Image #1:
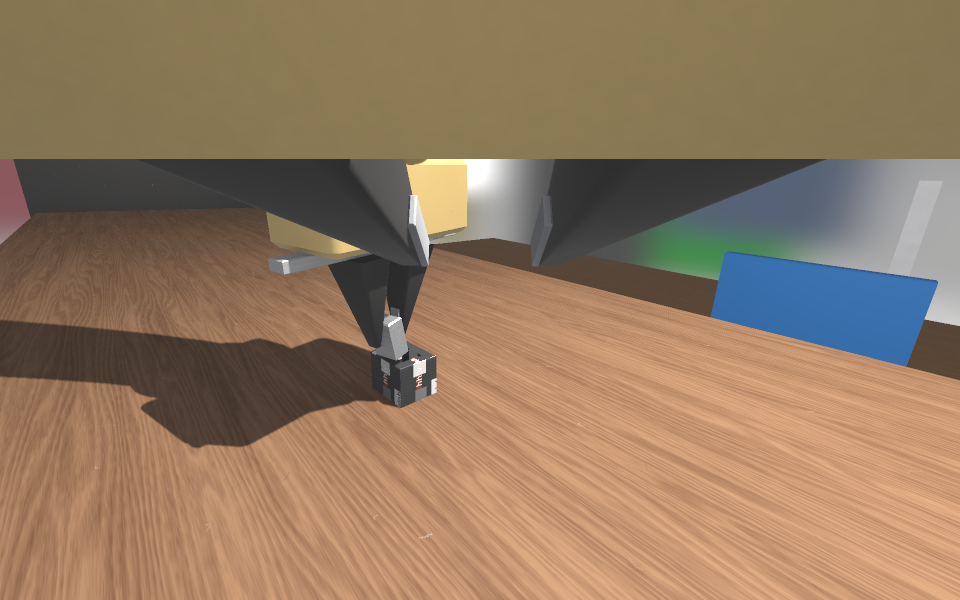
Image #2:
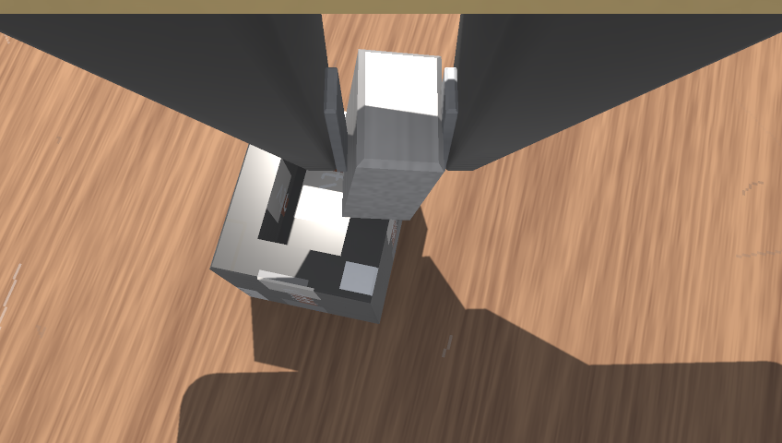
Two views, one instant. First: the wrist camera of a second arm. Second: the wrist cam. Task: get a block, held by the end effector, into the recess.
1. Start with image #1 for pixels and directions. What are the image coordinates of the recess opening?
(403, 353)
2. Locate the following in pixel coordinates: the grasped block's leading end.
(392, 353)
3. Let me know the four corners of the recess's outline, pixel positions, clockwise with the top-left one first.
(385, 351), (403, 345), (421, 355), (402, 362)
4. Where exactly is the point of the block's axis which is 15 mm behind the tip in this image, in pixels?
(387, 332)
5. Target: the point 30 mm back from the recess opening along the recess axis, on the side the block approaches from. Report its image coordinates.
(402, 307)
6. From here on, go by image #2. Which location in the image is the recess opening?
(313, 193)
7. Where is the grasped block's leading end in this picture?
(375, 172)
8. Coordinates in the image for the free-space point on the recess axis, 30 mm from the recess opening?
(271, 105)
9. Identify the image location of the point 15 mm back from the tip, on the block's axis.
(390, 135)
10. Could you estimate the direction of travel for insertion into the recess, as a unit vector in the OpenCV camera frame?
[0.04, 0.30, 0.95]
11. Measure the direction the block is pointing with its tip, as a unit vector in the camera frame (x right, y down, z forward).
[-0.16, 0.26, 0.95]
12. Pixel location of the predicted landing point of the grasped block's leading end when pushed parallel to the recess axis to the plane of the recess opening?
(377, 182)
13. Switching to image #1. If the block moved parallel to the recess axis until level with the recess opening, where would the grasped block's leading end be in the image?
(393, 360)
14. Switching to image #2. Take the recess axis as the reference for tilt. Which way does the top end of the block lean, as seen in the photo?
Right
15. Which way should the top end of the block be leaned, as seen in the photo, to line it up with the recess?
Left
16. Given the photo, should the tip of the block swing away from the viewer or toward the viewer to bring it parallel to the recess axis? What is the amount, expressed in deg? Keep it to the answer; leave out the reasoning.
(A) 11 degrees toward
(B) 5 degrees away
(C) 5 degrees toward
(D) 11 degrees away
C
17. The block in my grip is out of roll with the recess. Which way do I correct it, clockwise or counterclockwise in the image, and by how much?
Clockwise, by 12°.
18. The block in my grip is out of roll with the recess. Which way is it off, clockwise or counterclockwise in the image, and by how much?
Counterclockwise, by 12°.
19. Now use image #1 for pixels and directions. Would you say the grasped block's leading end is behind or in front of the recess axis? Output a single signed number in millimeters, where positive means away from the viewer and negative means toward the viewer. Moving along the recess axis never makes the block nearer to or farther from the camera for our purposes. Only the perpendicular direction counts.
-8.8
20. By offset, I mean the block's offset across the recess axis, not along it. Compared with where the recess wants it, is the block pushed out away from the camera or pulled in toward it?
Pulled in
